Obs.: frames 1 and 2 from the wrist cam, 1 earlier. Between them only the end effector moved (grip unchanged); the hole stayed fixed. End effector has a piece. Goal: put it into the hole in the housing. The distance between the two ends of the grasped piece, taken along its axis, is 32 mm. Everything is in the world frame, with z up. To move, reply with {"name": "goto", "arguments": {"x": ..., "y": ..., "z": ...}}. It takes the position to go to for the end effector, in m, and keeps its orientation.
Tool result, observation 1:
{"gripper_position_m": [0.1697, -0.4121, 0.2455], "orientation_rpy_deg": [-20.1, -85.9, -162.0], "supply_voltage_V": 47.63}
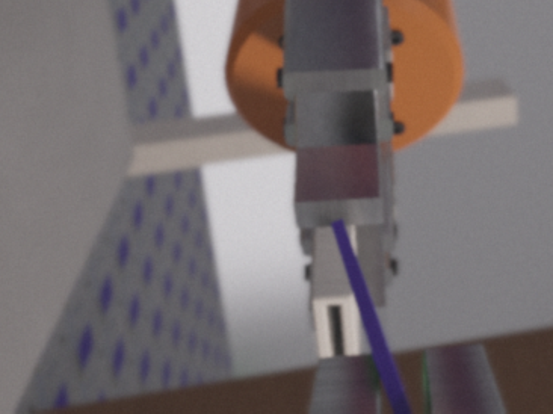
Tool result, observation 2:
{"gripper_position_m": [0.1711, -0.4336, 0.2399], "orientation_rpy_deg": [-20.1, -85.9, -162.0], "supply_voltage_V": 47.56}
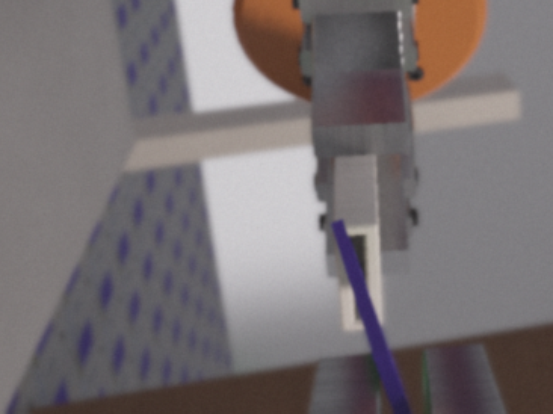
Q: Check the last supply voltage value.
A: 47.56 V
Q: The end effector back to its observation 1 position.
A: {"name": "goto", "arguments": {"x": 0.1697, "y": -0.4121, "z": 0.2455}}
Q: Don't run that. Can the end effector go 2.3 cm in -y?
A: {"name": "goto", "arguments": {"x": 0.1711, "y": -0.4566, "z": 0.2399}}
